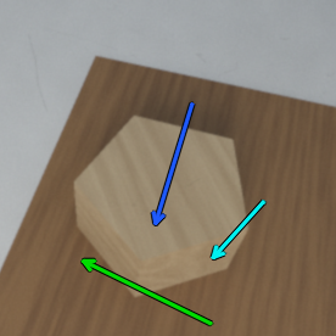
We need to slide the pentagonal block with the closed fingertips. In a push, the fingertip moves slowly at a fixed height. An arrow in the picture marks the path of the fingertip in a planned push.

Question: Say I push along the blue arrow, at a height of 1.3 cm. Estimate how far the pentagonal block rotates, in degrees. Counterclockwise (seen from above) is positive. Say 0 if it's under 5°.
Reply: 0
